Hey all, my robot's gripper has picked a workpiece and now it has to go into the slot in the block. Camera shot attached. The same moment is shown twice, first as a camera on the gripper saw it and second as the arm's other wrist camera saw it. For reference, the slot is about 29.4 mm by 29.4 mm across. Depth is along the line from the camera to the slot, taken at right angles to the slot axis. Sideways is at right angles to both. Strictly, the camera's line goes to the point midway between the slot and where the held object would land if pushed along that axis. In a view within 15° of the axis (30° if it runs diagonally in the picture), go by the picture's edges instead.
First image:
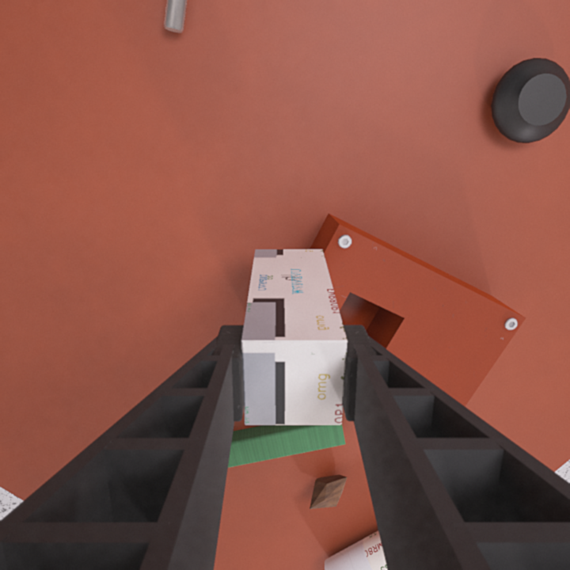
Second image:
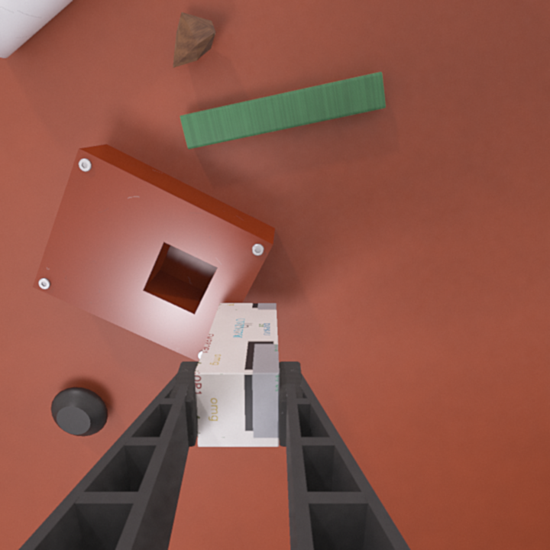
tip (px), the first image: (288, 279)
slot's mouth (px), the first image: (362, 331)
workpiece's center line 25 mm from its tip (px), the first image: (289, 304)
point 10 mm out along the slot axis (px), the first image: (366, 340)
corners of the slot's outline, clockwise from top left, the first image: (350, 291), (404, 318), (373, 369), (319, 345)
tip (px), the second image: (248, 329)
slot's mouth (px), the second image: (179, 279)
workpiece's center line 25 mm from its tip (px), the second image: (245, 349)
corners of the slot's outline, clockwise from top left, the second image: (163, 241), (217, 267), (194, 314), (142, 290)
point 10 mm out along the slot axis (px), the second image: (174, 286)
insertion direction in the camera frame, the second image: [0.04, -0.34, 0.94]
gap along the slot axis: 2.2 mm
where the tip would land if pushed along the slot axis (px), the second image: (248, 327)
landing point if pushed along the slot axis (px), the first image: (288, 278)
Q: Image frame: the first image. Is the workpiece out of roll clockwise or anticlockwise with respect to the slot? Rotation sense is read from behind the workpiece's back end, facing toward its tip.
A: anticlockwise
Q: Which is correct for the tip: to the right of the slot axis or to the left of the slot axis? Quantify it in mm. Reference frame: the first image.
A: left, 21.8 mm
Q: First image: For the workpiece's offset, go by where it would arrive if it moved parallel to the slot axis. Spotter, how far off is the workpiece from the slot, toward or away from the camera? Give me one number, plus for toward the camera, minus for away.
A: +37.7 mm
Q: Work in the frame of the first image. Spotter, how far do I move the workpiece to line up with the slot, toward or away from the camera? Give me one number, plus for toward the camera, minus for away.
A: -37.7 mm
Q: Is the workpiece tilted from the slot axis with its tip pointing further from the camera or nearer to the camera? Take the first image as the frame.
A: nearer
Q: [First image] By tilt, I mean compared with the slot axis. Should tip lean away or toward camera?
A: away
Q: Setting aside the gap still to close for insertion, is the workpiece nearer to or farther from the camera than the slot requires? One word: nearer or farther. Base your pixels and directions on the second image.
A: farther
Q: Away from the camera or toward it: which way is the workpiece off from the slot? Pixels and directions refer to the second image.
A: away
